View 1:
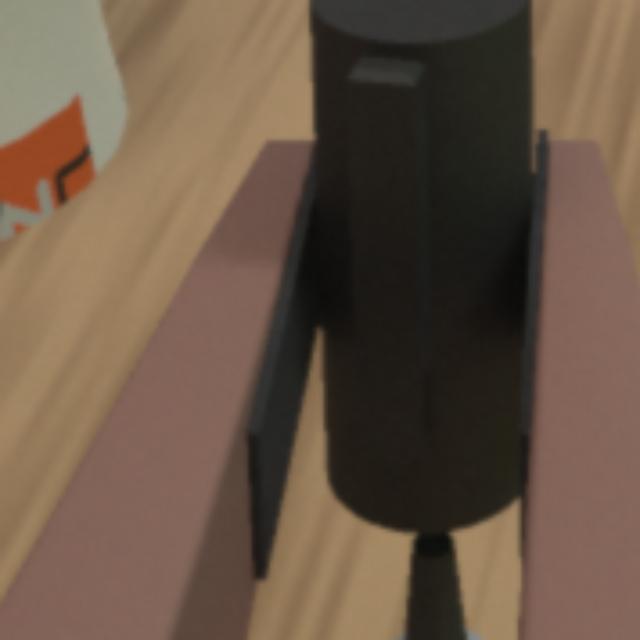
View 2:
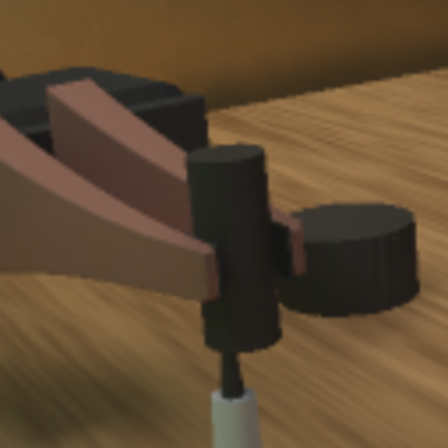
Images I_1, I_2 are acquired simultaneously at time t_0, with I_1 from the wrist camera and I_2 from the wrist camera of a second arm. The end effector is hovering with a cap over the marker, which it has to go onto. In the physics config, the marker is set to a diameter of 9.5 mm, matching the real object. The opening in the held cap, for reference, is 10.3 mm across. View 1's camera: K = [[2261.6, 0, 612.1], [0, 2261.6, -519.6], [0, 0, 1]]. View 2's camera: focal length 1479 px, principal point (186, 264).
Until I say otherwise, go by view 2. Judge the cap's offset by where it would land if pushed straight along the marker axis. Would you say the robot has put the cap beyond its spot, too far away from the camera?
No

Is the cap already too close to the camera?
Yes

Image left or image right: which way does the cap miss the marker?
Image right
